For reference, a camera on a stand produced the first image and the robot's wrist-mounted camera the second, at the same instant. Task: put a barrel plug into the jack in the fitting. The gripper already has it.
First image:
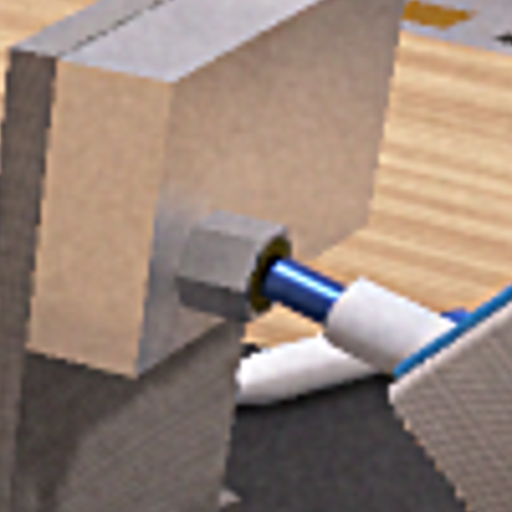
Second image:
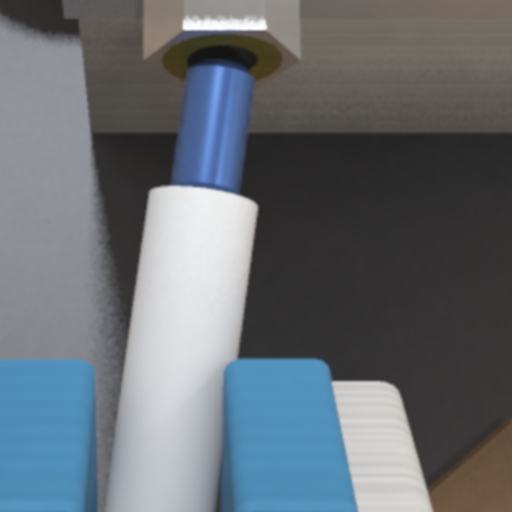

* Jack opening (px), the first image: (269, 275)
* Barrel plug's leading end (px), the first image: (273, 276)
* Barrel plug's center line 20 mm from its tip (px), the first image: (409, 343)
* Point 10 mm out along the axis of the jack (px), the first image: (345, 293)
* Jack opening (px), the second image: (222, 60)
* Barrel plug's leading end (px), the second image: (222, 66)
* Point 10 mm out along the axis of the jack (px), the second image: (223, 177)
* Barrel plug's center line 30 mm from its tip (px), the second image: (170, 438)
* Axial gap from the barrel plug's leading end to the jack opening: 0.5 mm
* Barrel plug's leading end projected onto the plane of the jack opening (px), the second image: (222, 60)
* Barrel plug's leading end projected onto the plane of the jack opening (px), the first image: (269, 275)
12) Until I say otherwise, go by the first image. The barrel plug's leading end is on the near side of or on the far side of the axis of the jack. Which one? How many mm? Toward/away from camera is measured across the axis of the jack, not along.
0.0 mm
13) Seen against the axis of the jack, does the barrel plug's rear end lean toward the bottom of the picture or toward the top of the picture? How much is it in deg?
Down, 11.3 deg
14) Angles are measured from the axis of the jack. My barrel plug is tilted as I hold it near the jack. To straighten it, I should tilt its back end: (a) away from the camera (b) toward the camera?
a
